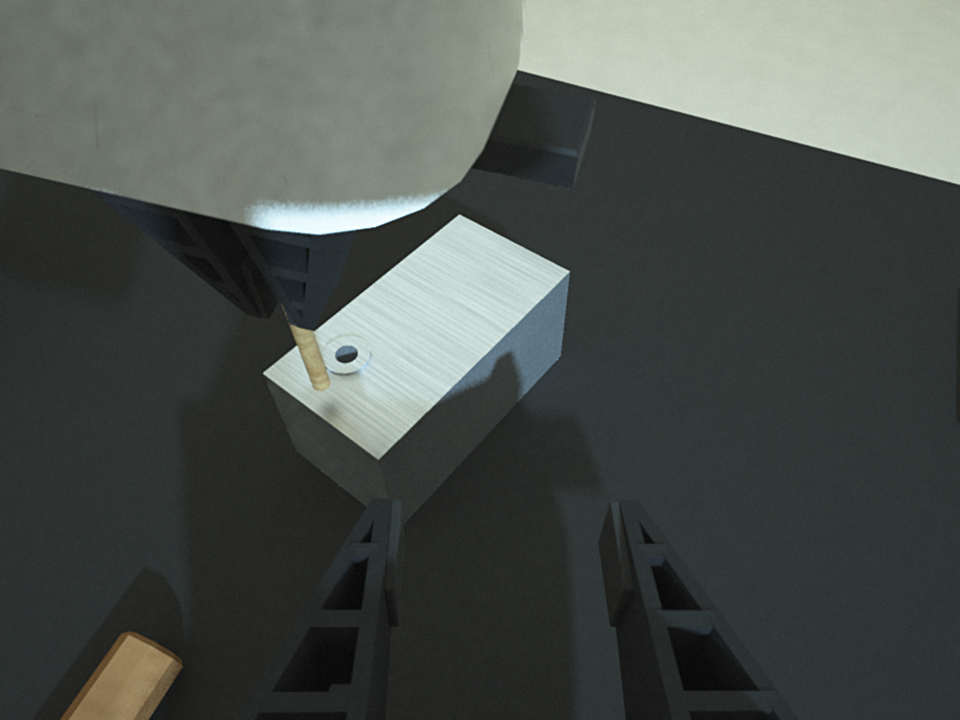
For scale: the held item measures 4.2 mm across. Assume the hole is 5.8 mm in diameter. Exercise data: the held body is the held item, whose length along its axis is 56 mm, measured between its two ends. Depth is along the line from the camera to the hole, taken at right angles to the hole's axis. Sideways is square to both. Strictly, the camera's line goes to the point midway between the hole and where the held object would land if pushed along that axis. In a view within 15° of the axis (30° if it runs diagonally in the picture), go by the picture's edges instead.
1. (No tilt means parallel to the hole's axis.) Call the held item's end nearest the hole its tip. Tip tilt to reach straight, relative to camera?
5° toward the camera.

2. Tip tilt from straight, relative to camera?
5° away from the camera.

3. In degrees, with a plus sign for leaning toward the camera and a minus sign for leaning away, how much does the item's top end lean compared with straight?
+5°

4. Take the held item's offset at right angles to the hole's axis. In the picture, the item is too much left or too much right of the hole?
Too much left

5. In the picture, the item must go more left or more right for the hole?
More right

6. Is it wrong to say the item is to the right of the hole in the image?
Yes

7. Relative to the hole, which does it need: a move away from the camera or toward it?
away

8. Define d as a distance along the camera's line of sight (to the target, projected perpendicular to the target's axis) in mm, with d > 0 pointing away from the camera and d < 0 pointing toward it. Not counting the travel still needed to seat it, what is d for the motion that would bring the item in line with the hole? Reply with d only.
10.2

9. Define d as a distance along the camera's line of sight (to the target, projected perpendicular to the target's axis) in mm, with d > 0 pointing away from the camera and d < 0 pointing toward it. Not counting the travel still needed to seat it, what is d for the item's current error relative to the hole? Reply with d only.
-10.2
